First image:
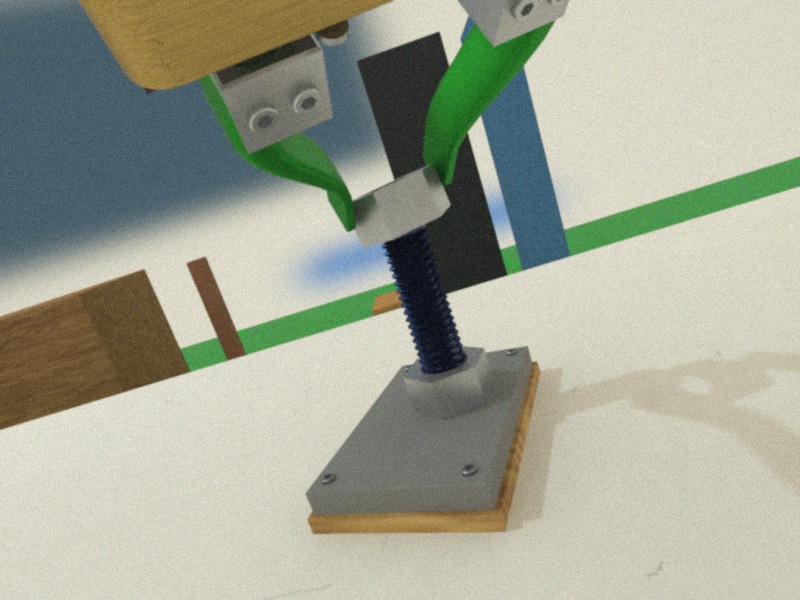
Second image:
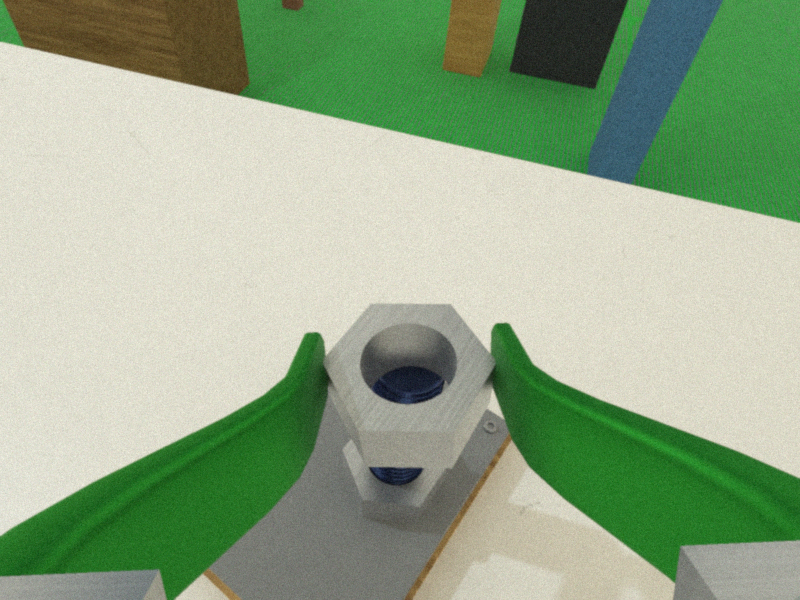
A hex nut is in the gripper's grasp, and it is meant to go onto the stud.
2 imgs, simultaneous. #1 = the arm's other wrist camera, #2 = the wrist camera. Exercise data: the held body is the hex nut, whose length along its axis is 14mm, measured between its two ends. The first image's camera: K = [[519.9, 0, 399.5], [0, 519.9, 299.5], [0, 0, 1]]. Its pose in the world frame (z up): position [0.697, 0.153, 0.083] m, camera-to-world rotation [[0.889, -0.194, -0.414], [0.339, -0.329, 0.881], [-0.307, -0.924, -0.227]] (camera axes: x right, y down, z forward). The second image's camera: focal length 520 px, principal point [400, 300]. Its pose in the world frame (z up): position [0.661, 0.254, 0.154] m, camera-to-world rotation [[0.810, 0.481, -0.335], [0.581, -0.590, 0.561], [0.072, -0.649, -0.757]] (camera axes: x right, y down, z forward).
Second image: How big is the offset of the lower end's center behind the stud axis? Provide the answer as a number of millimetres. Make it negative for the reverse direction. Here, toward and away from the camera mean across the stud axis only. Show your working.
The second image: lower end at [410, 402], stud at [411, 359]
The first image: lower end at [407, 226], stud at [401, 230]
Let g be the gap along the axis, d the offset away from the second image's camera, and s the offset to the right in the second image
s ≈ 1.2 mm
In the second image it looks -8.0 mm out along the axis: 0.57 g + 0.82 d - 0.01 s = -8.0
In the first image it looks 0.6 mm out along the axis: 0.99 g + 0.1 d + 0.01 s = 0.6
Solving: g = 1.7 mm, d = -10.9 mm
=> -10.9
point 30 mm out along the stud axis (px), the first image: [371, 137]
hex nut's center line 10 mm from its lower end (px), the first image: [393, 195]
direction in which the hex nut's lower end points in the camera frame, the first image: [0.41, 0.88, 0.24]
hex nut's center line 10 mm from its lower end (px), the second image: [409, 373]
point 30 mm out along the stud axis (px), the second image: [427, 254]
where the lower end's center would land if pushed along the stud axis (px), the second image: [409, 407]
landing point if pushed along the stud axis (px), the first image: [409, 232]

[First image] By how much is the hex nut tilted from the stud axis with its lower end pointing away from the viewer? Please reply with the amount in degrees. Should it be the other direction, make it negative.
1

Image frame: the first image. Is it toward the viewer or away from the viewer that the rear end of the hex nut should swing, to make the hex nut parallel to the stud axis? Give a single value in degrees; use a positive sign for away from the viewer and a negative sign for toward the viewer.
1
